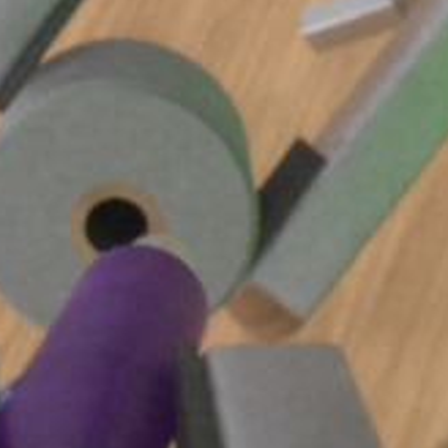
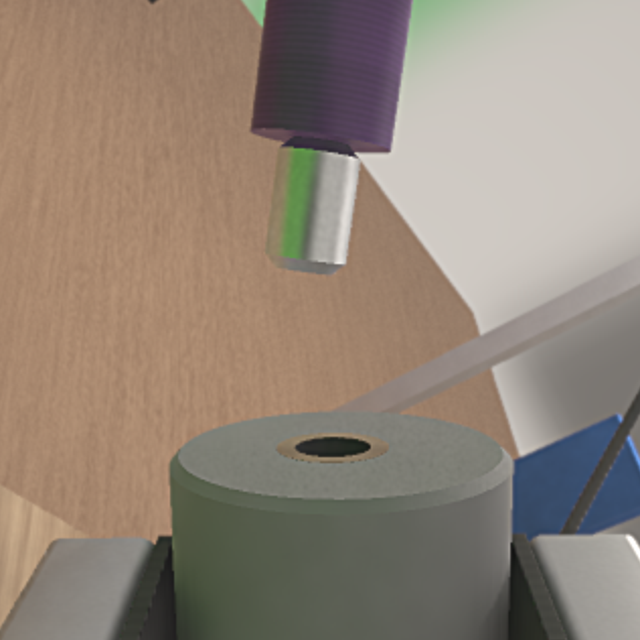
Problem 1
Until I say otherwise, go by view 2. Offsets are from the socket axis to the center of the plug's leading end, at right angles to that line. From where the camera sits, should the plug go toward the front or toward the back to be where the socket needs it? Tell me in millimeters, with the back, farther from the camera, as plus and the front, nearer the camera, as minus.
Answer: +7.2 mm
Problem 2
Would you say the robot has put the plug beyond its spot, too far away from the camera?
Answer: No
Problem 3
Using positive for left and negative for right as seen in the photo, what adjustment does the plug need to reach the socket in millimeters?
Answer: -3.2 mm
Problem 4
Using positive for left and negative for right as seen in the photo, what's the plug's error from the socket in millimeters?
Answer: +3.2 mm
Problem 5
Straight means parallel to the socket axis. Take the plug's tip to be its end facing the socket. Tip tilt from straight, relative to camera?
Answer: 2° toward the camera.
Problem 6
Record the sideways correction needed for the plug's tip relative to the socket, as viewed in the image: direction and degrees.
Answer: Right, 9°
